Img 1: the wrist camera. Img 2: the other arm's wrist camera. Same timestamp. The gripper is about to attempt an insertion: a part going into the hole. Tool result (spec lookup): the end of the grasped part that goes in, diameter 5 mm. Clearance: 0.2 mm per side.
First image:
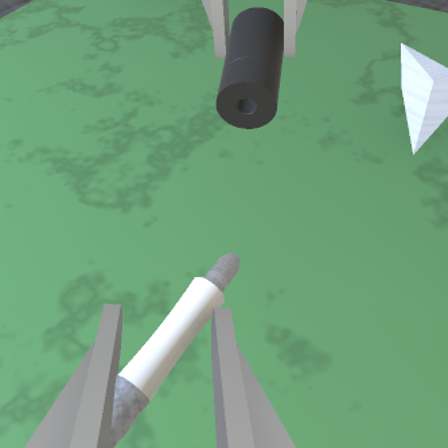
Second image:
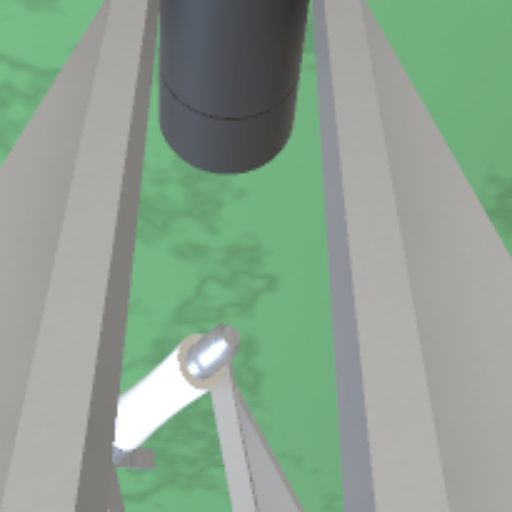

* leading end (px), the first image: (234, 257)
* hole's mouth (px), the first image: (246, 106)
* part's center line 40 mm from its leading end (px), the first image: (118, 408)
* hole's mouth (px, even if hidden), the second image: (226, 111)
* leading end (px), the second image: (231, 336)
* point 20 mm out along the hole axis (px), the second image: (219, 202)
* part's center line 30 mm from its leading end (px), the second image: (141, 410)
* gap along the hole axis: 52 mm
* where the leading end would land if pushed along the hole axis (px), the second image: (250, 127)
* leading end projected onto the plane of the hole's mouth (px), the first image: (257, 101)
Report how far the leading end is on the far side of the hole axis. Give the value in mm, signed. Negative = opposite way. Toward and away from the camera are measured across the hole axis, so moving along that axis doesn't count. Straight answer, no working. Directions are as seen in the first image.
-2
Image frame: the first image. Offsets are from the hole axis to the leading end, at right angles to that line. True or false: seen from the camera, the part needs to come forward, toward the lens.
False
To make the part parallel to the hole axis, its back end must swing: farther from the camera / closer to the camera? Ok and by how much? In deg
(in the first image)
closer, 6.2 deg
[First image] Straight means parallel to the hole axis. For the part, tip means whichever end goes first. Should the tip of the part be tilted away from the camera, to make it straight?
Yes
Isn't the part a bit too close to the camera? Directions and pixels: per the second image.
Yes
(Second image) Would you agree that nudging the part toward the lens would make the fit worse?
Yes
